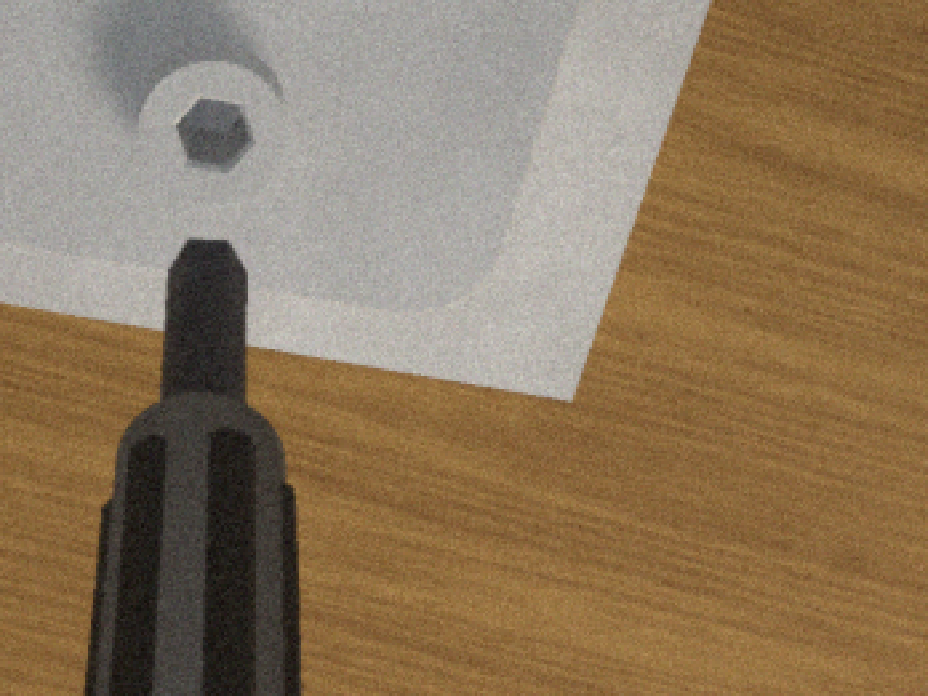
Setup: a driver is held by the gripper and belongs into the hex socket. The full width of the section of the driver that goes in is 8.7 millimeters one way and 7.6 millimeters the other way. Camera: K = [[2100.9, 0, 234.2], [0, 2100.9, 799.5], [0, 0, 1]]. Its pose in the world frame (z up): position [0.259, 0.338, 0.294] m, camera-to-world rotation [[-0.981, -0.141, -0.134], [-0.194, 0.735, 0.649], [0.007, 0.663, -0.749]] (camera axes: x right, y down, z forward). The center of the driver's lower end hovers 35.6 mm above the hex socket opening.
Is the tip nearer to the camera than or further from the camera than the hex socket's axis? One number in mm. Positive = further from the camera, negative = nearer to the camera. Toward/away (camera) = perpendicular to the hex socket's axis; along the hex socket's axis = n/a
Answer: 0
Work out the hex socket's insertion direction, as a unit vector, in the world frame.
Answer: [0.00, 0.00, -1.00]
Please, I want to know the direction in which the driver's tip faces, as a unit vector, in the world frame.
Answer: [-0.01, 0.00, -1.00]
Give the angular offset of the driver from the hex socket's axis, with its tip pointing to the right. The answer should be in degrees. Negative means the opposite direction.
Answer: 1
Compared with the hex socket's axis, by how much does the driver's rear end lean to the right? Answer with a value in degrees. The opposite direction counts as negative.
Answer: -1
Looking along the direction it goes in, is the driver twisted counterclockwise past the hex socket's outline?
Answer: Yes.
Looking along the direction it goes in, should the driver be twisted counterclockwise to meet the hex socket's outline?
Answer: No.
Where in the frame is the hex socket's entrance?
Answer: [212, 134]
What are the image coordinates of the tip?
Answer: [207, 269]
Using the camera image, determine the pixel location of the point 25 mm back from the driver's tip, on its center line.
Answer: [203, 385]
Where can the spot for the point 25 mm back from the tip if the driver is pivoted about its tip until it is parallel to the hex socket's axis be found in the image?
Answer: [207, 386]
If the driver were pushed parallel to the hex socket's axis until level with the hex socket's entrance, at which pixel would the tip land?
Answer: [208, 131]
